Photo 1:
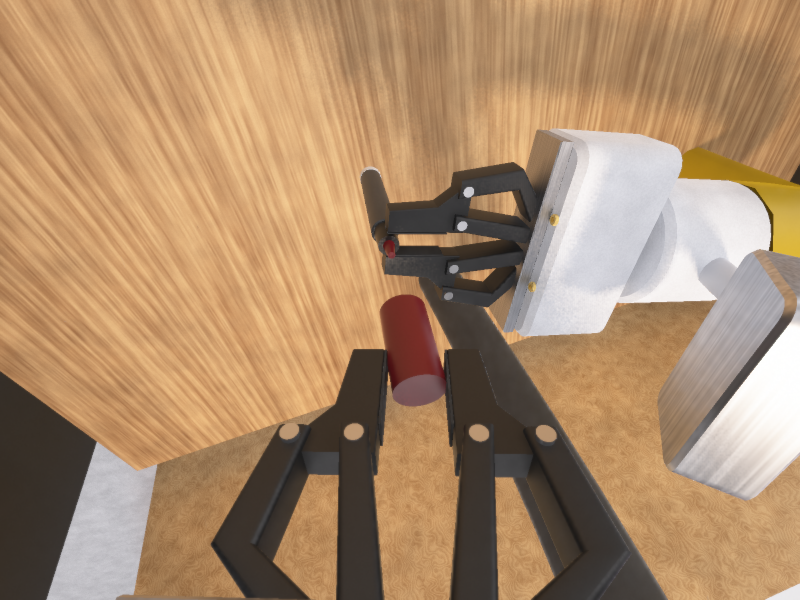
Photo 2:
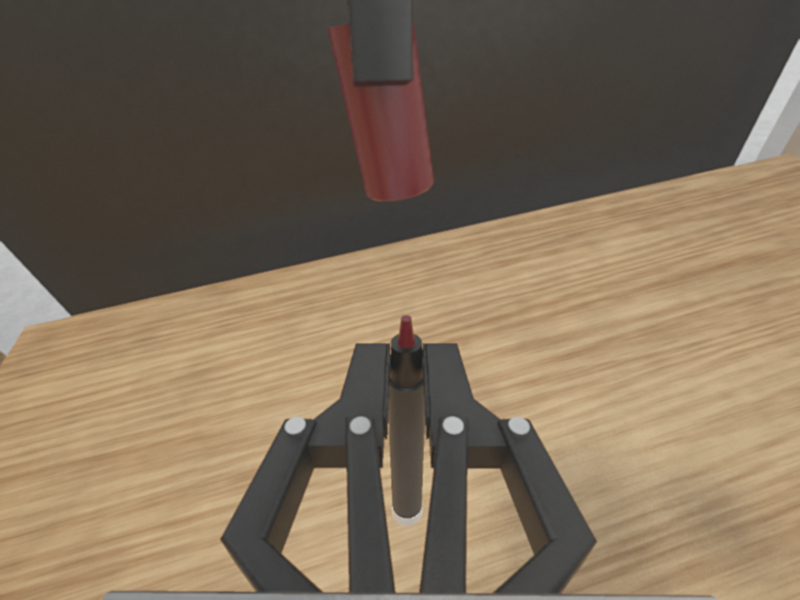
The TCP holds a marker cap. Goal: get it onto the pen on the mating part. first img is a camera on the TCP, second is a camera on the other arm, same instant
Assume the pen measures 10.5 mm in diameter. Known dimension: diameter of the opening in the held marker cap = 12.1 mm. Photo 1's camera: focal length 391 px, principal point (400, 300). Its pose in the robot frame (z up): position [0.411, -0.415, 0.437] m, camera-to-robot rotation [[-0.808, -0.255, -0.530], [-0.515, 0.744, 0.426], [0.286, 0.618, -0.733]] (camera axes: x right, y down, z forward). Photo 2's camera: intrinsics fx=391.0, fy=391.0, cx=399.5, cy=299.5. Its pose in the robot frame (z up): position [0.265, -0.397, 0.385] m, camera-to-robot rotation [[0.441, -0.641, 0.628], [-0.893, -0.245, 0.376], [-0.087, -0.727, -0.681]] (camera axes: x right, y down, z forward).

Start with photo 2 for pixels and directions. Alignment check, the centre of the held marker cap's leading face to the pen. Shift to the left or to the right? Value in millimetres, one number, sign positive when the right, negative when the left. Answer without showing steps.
1

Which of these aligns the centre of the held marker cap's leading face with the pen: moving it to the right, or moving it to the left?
Right

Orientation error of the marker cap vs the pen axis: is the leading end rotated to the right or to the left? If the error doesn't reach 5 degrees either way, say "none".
Right

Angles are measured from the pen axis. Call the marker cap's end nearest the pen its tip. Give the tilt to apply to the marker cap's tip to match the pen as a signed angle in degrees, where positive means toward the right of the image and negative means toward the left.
-9°

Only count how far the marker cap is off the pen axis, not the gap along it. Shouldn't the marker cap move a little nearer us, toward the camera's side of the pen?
Yes

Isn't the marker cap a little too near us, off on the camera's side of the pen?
No
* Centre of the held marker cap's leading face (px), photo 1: (402, 310)
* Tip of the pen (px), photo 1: (391, 255)
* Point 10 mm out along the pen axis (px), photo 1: (394, 267)
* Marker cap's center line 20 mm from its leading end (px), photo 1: (412, 357)
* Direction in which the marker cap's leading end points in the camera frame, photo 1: [-0.15, -0.69, 0.71]
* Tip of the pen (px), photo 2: (406, 318)
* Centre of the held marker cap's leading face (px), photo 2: (399, 187)
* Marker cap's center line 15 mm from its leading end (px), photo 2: (387, 118)
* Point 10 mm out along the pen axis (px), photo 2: (406, 288)
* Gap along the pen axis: 37 mm
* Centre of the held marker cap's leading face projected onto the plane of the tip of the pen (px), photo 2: (401, 316)
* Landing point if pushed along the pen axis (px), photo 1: (388, 258)

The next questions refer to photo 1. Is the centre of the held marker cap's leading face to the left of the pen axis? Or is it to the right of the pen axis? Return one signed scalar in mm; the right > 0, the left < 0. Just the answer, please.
-1

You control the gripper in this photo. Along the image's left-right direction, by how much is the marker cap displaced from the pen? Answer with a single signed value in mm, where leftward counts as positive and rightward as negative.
+1 mm
